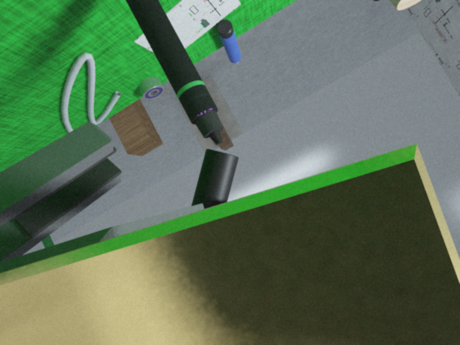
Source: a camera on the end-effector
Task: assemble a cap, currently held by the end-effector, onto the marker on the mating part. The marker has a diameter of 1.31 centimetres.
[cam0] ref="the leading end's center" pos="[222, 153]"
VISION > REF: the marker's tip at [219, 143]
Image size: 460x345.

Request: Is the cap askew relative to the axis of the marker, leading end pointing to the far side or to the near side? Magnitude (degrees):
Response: Near side, 5 deg

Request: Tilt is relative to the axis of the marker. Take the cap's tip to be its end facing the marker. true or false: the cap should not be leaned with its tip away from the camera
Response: false

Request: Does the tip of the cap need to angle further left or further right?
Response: Further left

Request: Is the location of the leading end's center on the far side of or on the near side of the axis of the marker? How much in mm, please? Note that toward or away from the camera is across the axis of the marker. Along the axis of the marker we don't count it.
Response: Hard to tell from this view: somewhere between 18.0 mm to the near side and 7.0 mm to the near side. I'd look again from closer, or from another side.

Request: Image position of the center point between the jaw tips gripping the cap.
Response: [205, 222]

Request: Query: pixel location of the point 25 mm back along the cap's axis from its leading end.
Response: [209, 202]

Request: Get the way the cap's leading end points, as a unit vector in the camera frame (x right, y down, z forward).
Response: [0.25, -0.97, -0.01]

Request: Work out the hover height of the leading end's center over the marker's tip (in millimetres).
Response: 7.3 mm

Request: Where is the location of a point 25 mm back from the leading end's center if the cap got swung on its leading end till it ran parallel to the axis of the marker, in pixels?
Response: [246, 197]

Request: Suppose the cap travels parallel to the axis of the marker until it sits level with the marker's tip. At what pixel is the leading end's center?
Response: [215, 140]
